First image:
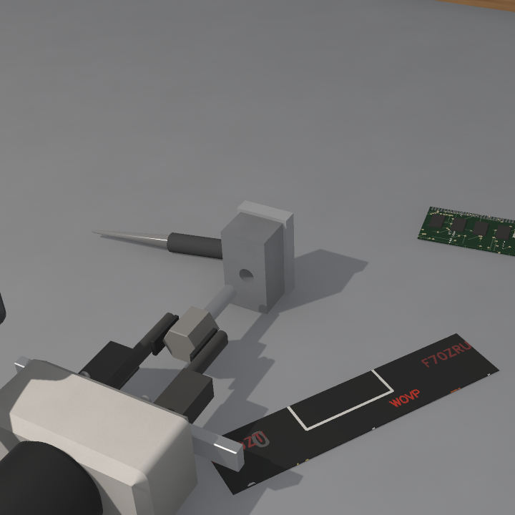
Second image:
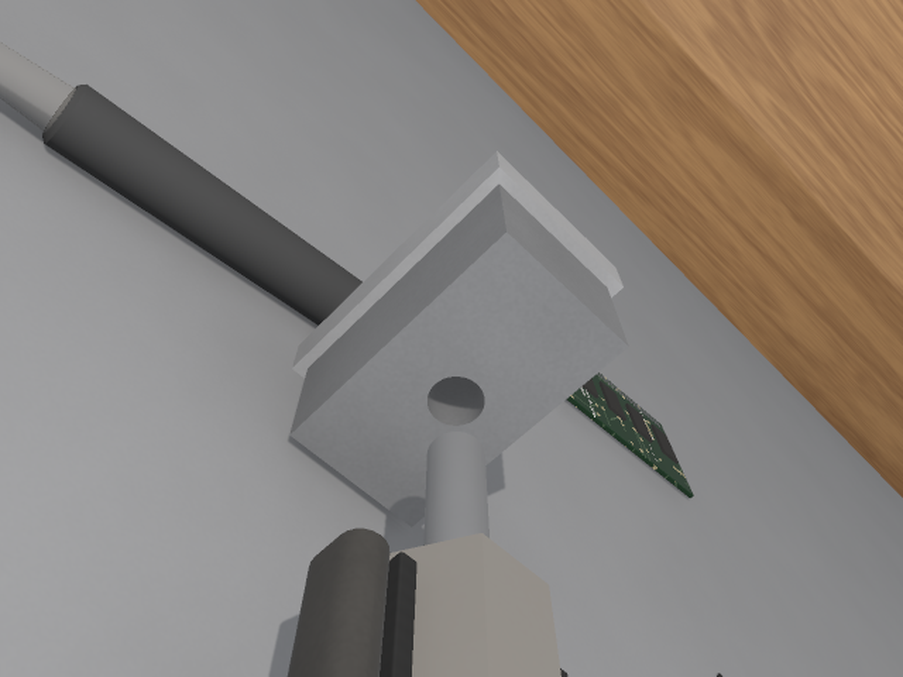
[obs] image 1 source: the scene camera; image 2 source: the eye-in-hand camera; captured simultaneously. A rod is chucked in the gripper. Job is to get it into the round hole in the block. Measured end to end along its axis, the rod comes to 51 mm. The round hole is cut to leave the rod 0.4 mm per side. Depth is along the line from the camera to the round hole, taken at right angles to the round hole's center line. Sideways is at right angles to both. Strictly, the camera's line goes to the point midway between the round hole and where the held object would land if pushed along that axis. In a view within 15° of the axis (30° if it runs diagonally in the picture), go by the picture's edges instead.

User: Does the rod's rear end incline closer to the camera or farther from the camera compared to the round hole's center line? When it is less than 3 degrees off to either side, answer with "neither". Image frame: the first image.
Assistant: neither

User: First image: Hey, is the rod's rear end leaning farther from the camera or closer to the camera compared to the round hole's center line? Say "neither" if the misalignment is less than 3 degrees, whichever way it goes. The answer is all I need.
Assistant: neither

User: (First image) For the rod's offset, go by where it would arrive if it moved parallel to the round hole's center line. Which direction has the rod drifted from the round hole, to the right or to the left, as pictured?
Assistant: It has drifted to the left.

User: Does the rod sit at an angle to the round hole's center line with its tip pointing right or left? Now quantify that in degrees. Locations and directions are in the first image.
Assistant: 0 degrees

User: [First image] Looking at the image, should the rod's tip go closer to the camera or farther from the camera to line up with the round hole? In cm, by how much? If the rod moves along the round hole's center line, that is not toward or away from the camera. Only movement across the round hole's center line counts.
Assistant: Farther, 0.01 cm
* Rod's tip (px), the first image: [231, 290]
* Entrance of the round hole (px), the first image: [246, 275]
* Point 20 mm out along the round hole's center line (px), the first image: [228, 296]
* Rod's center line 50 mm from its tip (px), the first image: [180, 345]
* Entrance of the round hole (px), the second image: [455, 401]
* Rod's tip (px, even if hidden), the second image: [456, 453]
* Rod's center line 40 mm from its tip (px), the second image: [458, 671]
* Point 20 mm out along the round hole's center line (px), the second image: [457, 476]
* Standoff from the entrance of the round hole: 1.56 cm
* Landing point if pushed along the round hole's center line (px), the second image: [455, 396]
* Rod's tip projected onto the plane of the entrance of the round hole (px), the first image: [245, 274]

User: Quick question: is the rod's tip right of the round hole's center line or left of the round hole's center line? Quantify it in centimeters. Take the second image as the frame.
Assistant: Left, 0.01 cm
